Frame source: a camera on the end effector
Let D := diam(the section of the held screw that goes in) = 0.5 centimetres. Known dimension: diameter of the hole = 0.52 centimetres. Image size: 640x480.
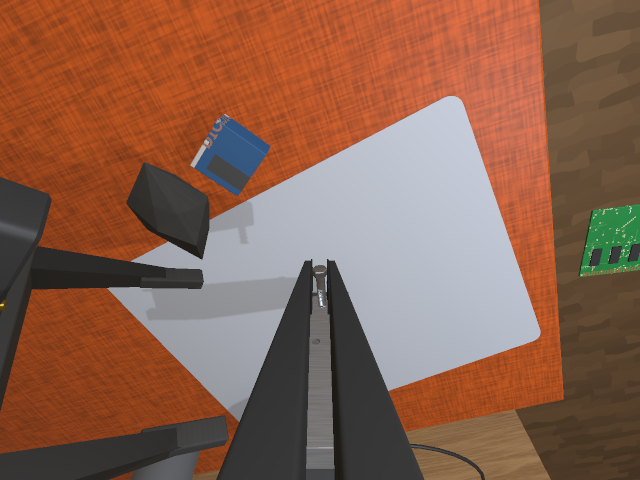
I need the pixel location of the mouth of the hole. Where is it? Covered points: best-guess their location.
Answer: [315, 341]
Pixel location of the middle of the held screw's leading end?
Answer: [322, 304]
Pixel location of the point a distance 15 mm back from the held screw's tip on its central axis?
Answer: [320, 283]
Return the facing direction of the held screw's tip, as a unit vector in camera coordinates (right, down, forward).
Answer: [0.07, 0.88, 0.46]
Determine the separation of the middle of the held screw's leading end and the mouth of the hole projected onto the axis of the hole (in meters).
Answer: 0.031 m
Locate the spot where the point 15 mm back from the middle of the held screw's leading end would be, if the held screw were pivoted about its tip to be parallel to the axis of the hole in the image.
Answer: [321, 283]
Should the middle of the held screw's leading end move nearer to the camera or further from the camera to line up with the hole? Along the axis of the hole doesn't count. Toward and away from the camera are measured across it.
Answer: further
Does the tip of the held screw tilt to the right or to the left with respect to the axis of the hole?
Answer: right
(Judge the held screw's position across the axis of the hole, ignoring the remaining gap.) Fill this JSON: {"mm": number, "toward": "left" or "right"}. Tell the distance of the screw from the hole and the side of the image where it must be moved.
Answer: {"mm": 5, "toward": "left"}
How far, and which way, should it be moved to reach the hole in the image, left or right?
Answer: 5 mm left
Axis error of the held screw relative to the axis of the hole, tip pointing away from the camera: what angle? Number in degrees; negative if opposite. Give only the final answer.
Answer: 0.0
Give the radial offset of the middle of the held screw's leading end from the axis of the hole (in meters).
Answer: 0.005 m
